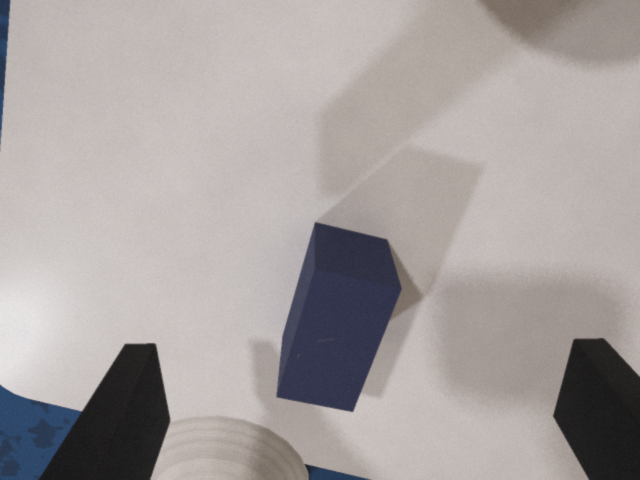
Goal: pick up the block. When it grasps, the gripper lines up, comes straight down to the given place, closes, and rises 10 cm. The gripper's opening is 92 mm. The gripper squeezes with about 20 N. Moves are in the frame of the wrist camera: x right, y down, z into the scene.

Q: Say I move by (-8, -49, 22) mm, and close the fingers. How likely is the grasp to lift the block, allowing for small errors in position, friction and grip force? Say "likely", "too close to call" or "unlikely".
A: unlikely

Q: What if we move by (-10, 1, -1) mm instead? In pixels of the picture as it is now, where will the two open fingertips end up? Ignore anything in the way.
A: (120, 389) and (522, 385)

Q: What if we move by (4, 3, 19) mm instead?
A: (202, 375) and (544, 371)

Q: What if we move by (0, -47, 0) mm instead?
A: (163, 180) and (562, 176)

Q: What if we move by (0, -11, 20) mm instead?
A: (187, 320) and (526, 316)

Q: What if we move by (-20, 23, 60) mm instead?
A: (159, 399) and (421, 396)

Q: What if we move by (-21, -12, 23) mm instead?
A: (114, 318) and (446, 314)

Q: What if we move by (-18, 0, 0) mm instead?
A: (86, 384) and (485, 379)
